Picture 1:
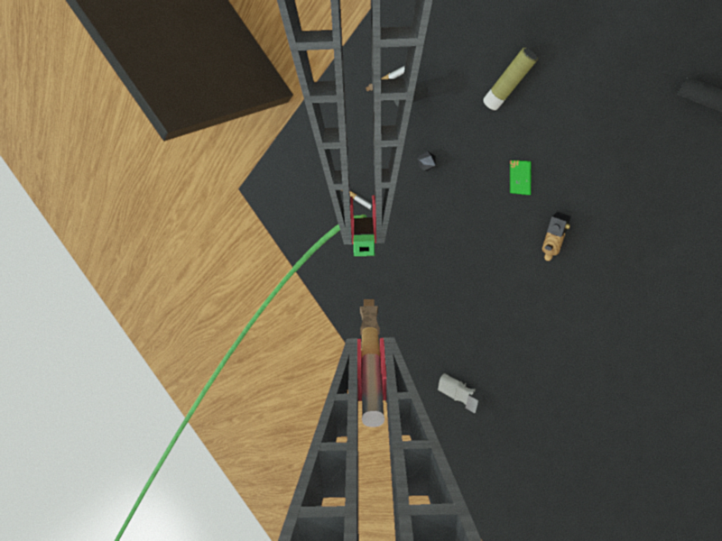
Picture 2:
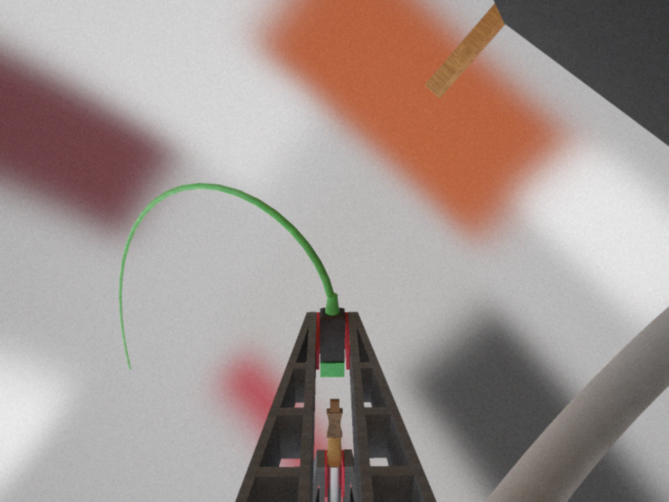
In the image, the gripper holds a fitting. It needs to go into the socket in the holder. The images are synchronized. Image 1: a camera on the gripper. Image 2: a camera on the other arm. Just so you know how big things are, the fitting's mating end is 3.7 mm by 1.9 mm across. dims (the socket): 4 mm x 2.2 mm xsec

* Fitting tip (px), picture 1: [368, 301]
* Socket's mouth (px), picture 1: [364, 249]
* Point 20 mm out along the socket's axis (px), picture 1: [364, 275]
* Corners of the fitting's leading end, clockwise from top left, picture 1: [363, 299], [373, 299], [373, 303], [363, 303]
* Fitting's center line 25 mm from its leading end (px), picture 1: [370, 345]
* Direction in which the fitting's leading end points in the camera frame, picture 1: [-0.01, -0.50, 0.87]
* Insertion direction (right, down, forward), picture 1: [-0.01, -0.50, 0.87]
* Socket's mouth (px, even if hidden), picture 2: [332, 371]
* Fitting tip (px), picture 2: [334, 400]
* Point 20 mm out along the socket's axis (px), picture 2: [332, 416]
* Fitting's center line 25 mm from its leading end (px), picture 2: [334, 448]
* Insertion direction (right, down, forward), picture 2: [0.00, -0.91, -0.42]
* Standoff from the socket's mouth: 21.8 mm
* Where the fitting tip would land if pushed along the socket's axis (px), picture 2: [335, 353]
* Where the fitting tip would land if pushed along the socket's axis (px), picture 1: [367, 271]
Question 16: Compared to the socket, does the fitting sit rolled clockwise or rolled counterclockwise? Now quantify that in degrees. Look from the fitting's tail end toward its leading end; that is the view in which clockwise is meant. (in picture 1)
Hard to tell from this view: probably between 7.0 deg clockwise and 21.0 deg counterclockwise. A closer look or another angle would help.
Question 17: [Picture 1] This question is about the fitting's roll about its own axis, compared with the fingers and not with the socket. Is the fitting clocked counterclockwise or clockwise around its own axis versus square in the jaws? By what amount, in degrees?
Hard to tell from this view: somewhere between 4.0 deg clockwise and 24.0 deg counterclockwise. A closer look or another angle would help.
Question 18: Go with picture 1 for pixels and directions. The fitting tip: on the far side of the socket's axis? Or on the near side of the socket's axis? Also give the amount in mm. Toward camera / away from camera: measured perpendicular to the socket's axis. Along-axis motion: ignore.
9.8 mm to the far side
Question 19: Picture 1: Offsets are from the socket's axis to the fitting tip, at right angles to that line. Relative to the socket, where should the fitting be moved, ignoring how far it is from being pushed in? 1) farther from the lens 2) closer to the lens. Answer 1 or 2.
2
